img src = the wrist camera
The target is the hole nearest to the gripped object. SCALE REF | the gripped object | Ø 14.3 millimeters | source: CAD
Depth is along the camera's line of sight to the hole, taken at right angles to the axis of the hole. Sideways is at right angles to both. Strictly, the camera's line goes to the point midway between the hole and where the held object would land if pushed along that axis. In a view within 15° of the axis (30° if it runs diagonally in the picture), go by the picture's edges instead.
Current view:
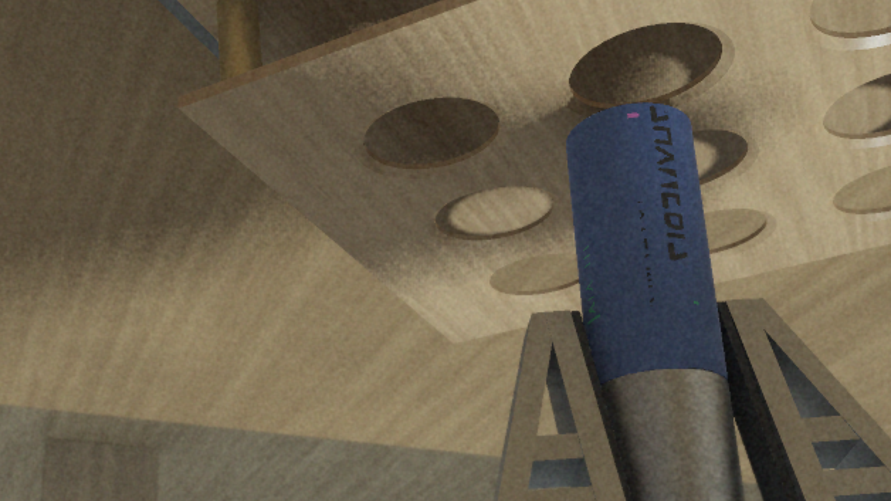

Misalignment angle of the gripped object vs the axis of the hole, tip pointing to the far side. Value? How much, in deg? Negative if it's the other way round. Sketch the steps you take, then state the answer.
Tip at (627, 134)
30 mm back along its center line: (655, 370)
If it were straight, that would be at (672, 372)
The difference has a component of 3.8 px to the near side
At about 2.64 px/mm, that's 3.8 / 2.64 = 1.4 mm
Its rear end leans asin(1.4 / 30) = 3° that way, so its tip points to the far side
Answer: 3
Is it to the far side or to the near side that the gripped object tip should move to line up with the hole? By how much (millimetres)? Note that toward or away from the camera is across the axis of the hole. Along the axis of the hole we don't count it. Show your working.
Tip at (627, 134), hole at (645, 74)
Gap along the axis ≈ 2.8 mm
Pushed straight in, it lands at (623, 113)
Its miss has a component of 32.8 px to the far side
Scale that way ≈ 4.35 px/mm
Offset = 32.8 / 4.35 = 7.5 mm
Answer: Near side, 7.5 mm
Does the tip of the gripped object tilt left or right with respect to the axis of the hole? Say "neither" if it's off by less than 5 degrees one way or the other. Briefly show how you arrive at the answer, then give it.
Tip at (627, 134)
30 mm back along its center line: (655, 370)
If it were straight, that would be at (672, 372)
The difference has a component of 16.1 px left
At about 9.62 px/mm, that's 16.1 / 9.62 = 1.7 mm
Its rear end leans asin(1.7 / 30) = 3° that way, so its tip points right
Answer: neither
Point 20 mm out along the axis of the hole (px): (677, 234)
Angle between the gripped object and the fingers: 14 degrees
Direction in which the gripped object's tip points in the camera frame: [0.01, -0.94, 0.35]
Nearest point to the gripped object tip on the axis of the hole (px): (649, 95)
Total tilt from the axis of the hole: 4 degrees
